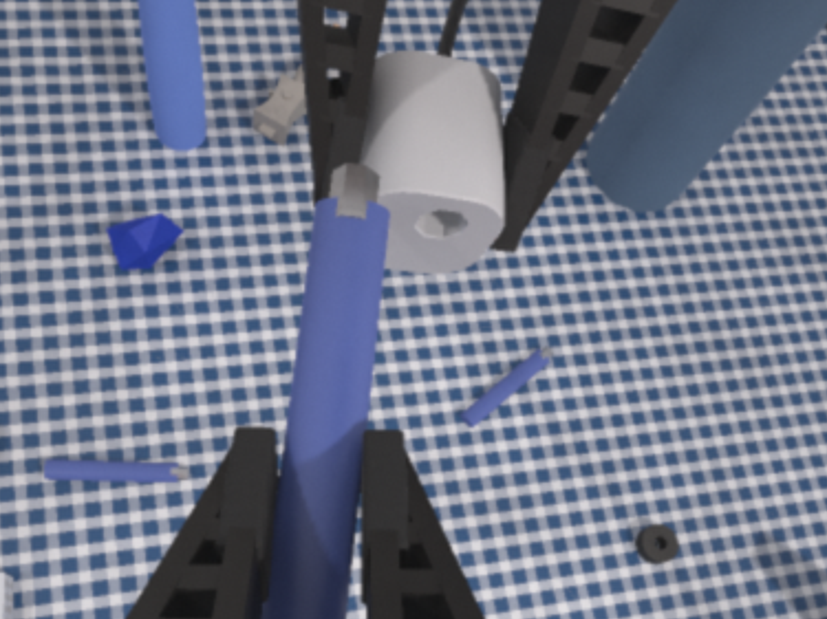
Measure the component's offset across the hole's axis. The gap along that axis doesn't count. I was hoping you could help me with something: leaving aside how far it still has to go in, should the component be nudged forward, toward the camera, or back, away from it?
back
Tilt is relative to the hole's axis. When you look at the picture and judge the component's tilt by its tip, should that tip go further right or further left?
The tip should go further left.
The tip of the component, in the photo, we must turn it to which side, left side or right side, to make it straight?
left
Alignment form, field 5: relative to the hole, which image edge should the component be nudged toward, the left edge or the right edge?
Right edge
